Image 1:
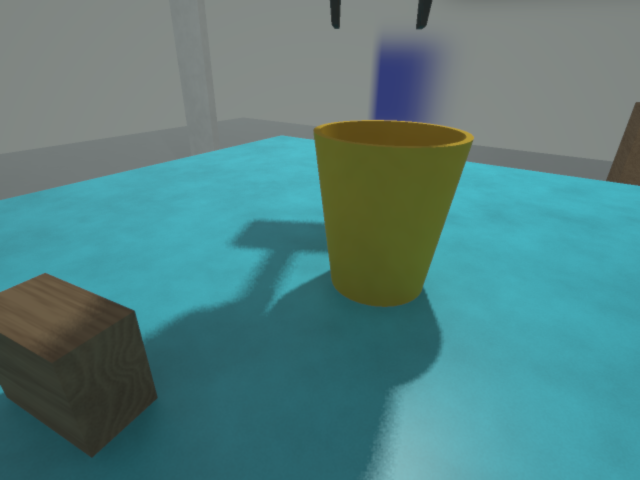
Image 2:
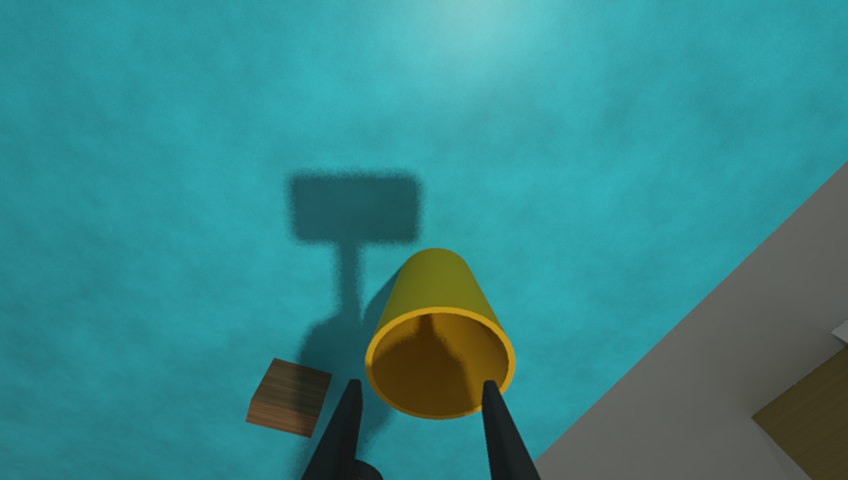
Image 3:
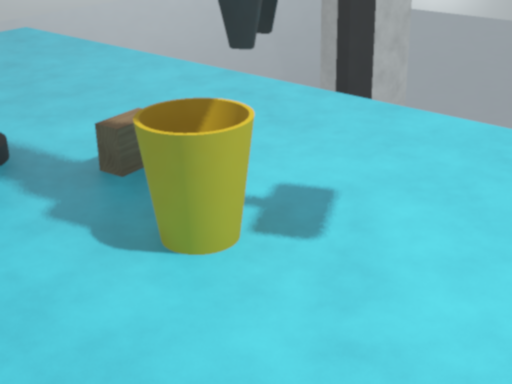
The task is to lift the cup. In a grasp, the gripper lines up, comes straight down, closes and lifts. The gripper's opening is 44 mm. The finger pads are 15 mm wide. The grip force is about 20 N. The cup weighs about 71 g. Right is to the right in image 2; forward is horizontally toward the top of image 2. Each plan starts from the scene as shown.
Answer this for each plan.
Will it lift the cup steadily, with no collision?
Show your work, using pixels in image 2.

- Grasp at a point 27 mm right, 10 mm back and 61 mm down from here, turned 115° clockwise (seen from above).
Open fingertips: (454, 341) and (493, 281)
Their height above the table: 82 mm
Way in: clear.
The fingers overlap it by 11 mm from their tips.
Width at the pads: 6 mm
Once gripped, the pads press on it head-on.
Weight: about 71 g
Center of mass: (437, 313), 38 mm horizontally from the middle of where it's gripped
The pads can hold that.
Answer: Yes.

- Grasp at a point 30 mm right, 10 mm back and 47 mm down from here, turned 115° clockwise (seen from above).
Open fingertips: (461, 359) and (504, 296)
Their height above the table: 95 mm
Way in: clear.
Between the pads: nothing. They close 3 mm short of it.
Answer: No.

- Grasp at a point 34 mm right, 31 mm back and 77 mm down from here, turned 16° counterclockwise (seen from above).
Open fingertips: (443, 332) and (513, 317)
Their height above the table: 66 mm
Way in: clear.
The fingers overlap it by 27 mm from their tips.
Width at the pads: 5 mm
Once gripped, the pads press on it about 10° from head-on.
Weight: about 71 g
Center of mass: (437, 313), 37 mm horizontally from the middle of where it's gripped
The pads can hold that.
Answer: Yes.

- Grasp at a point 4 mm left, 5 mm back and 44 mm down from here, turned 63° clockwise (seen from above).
Open fingertips: (394, 291) and (434, 356)
Their height above the table: 99 mm
Way in: clear.
Between the pads: nothing. They close 6 mm short of it.
Answer: No.

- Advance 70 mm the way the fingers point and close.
Open fingertips: (383, 287) and (462, 288)
Their height above the table: 73 mm
Way in: a finger hits the cup at (471, 311).
Answer: No.

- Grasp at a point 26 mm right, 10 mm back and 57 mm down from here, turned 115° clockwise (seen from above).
Open fingertips: (453, 346) and (493, 285)
Their height above the table: 86 mm
Way in: clear.
The fingers overlap it by 7 mm from their tips.
Width at the pads: 5 mm
Once gripped, the pads press on it head-on.
Weight: about 71 g
Center of mass: (437, 313), 39 mm horizontally from the middle of where it's gripped
The pads can hold that.
Answer: Yes.

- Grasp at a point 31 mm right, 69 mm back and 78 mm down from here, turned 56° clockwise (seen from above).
Open fingertips: (452, 348) and (486, 390)
Their height above the table: 65 mm
Way in: clear.
The fingers overlap it by 28 mm from their tips.
Width at the pads: 8 mm
Once gripped, the pads press on it about 10° from head-on.
Weight: about 71 g
Center of mass: (437, 313), 37 mm horizontally from the middle of where it's gripped
The pads can hold that.
Answer: Yes.

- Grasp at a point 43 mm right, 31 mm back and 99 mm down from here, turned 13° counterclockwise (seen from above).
Open fingertips: (455, 309) and (520, 297)
Their height above the table: 43 mm
Way in: clear.
The fingers overlap it by 49 mm from their tips.
Width at the pads: 10 mm
Once gripped, the pads press on it about 5° from head-on.
Weight: about 71 g
Center of mass: (437, 313), 36 mm horizontally from the middle of where it's gripped
The pads can hold that.
Answer: Yes.
